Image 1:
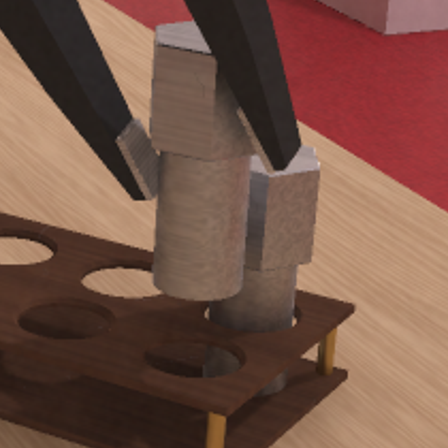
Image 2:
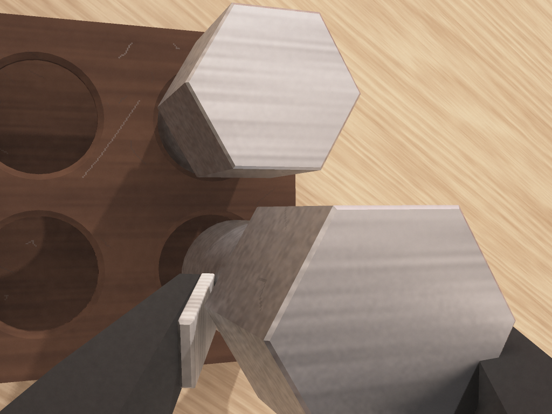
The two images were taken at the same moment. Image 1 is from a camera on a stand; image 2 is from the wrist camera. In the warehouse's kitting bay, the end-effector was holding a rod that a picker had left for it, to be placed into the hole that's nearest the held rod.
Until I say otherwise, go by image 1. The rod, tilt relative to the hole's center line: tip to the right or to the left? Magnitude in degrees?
0°
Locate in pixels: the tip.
(197, 282)
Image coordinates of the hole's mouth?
(192, 354)
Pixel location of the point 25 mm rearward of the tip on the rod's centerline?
(202, 198)
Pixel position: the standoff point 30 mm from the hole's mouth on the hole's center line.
(200, 255)
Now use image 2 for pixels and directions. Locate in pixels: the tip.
(235, 275)
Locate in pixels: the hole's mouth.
(212, 267)
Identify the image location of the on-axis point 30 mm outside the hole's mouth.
(248, 278)
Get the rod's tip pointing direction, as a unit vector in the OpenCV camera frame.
[-0.34, 0.01, 0.94]
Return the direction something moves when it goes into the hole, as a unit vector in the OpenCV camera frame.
[-0.35, 0.01, 0.94]
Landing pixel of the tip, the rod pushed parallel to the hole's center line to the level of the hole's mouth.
(211, 267)
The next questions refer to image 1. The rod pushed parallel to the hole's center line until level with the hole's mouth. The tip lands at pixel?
(191, 354)
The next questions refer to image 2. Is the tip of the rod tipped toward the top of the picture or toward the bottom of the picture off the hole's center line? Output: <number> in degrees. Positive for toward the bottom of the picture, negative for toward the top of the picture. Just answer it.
0
